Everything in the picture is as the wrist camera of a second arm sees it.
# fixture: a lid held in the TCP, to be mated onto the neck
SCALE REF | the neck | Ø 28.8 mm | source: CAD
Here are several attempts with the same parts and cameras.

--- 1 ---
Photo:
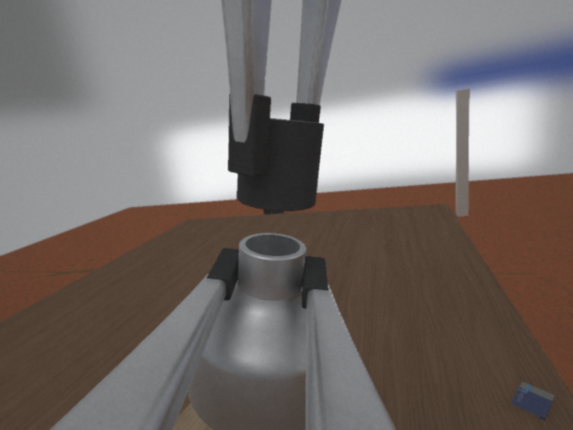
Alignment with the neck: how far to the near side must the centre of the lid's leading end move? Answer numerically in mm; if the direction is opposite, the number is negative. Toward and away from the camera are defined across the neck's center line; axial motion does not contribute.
0
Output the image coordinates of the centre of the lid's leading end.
(276, 199)
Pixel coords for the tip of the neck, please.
(272, 244)

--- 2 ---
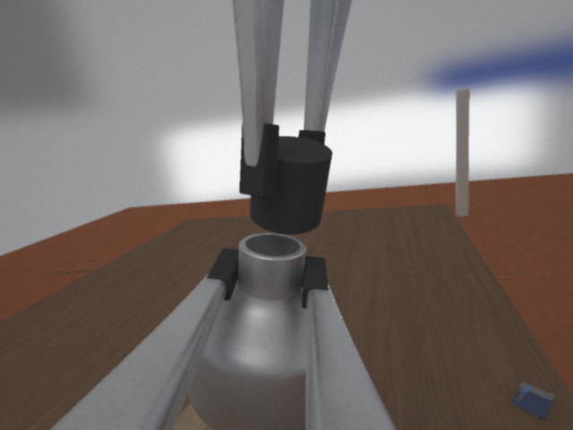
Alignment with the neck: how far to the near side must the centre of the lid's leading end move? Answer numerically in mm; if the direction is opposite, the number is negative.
+12
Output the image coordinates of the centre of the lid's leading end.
(285, 215)
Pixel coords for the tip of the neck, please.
(272, 244)

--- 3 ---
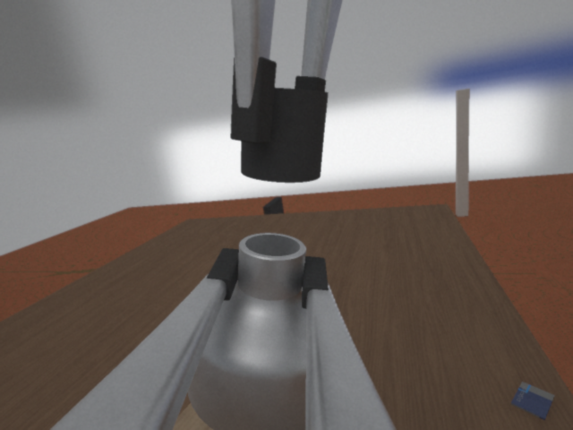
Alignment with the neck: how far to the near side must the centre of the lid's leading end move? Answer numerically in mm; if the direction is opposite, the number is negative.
+2
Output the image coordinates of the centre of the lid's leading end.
(280, 173)
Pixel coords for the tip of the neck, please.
(272, 244)

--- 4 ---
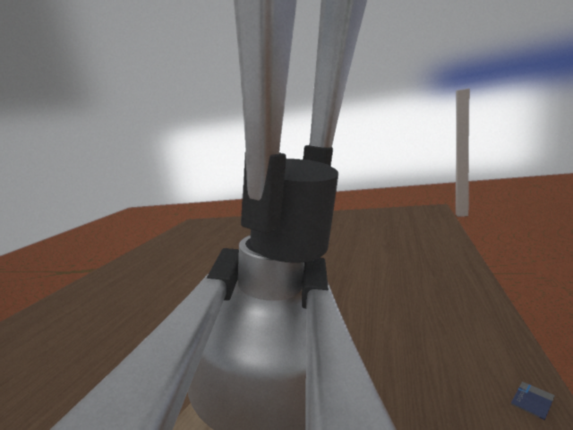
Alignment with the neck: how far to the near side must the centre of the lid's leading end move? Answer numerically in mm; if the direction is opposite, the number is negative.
-4
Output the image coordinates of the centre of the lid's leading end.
(289, 242)
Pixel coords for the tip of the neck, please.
(272, 244)

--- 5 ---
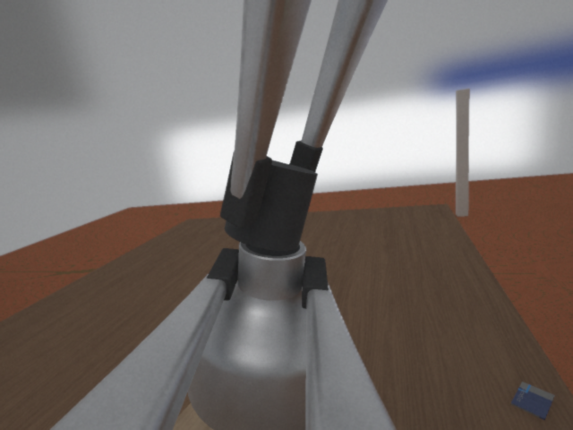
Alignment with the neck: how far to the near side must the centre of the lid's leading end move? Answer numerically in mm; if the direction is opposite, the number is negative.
+1
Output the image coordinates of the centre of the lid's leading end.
(262, 236)
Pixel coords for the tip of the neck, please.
(272, 244)

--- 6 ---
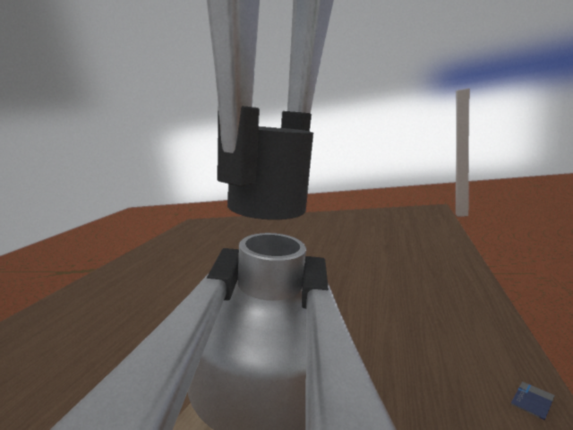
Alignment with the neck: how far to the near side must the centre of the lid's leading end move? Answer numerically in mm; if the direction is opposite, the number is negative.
0
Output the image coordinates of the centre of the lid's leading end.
(266, 207)
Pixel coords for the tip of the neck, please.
(272, 244)

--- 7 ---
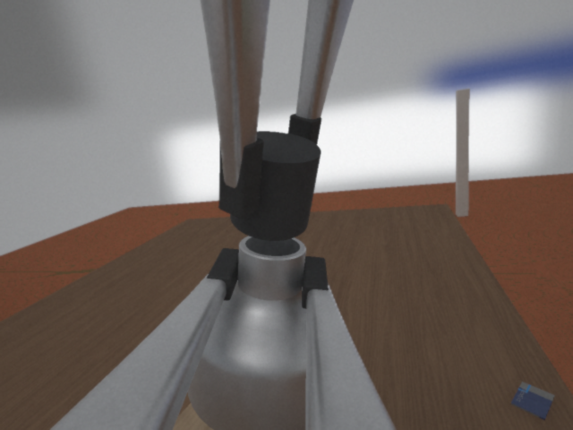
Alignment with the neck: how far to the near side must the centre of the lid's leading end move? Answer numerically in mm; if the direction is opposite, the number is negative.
0
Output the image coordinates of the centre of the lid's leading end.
(269, 218)
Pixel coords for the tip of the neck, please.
(272, 244)
